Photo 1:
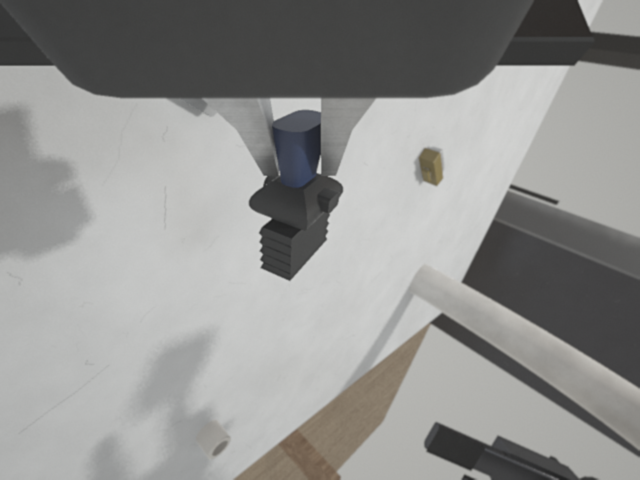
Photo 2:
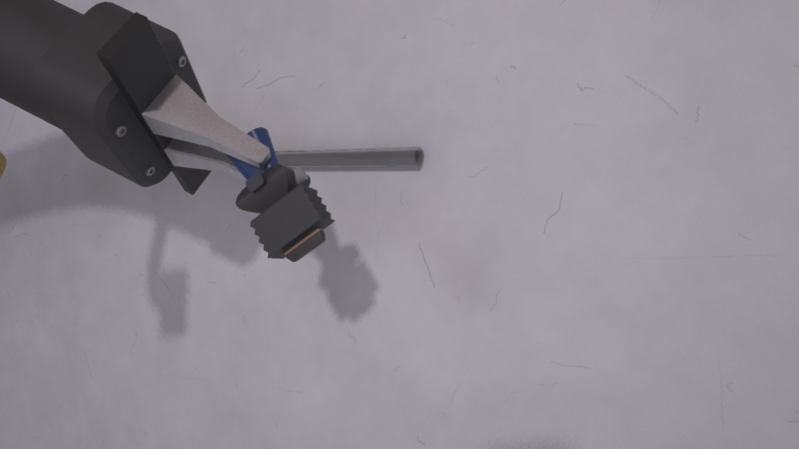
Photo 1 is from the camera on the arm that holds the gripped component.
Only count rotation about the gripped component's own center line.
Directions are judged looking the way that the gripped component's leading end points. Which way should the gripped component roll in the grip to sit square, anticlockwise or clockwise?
Anticlockwise
